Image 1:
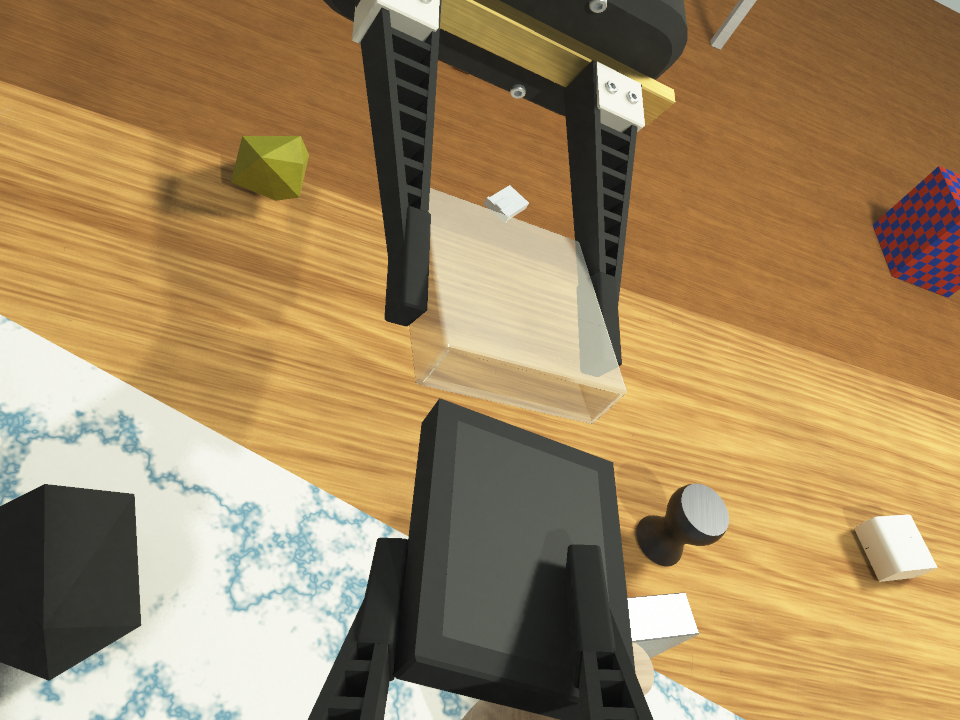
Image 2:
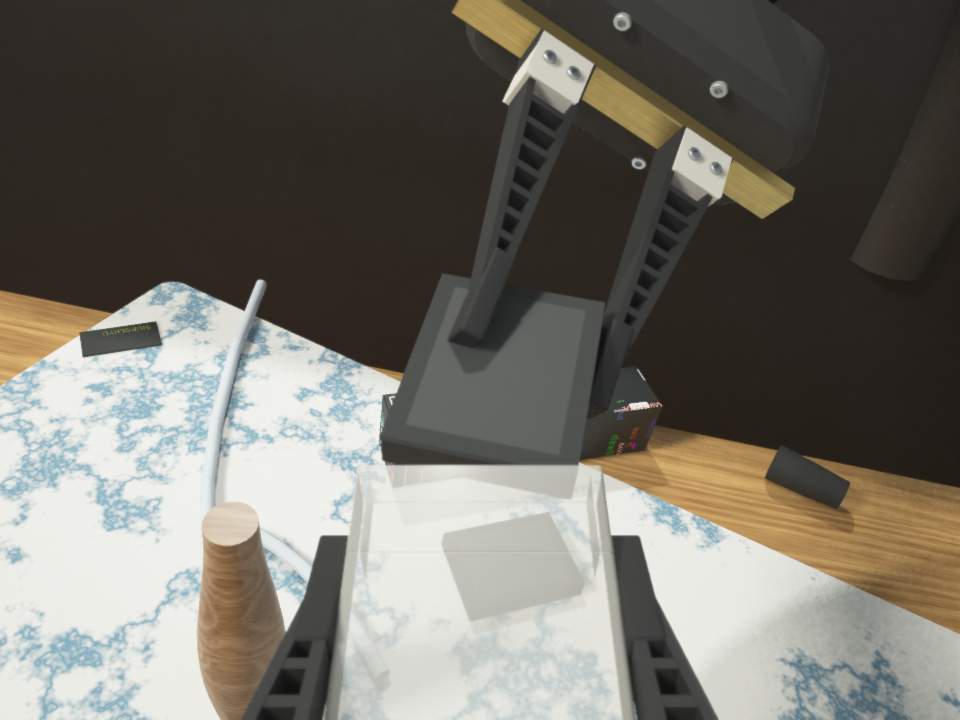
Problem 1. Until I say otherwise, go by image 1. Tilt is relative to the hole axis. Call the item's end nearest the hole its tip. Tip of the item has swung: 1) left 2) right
2

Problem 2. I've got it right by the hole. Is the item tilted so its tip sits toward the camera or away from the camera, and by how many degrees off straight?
Tip away from the camera, 9°

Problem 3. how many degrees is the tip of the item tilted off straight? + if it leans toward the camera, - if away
-9°

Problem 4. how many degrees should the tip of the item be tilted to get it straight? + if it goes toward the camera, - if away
+9°

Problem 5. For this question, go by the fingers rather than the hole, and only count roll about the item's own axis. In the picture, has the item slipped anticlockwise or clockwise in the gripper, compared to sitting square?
clockwise

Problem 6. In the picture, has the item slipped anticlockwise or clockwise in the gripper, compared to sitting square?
clockwise

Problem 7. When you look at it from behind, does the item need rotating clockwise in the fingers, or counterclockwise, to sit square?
counterclockwise

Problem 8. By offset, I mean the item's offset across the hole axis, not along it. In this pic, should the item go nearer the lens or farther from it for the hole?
Nearer

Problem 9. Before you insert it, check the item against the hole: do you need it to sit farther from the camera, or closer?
Closer

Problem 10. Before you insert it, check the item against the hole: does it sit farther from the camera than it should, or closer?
Farther

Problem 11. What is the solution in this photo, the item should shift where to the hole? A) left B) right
B

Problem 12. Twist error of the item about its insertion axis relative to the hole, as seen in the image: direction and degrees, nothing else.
counterclockwise 3°
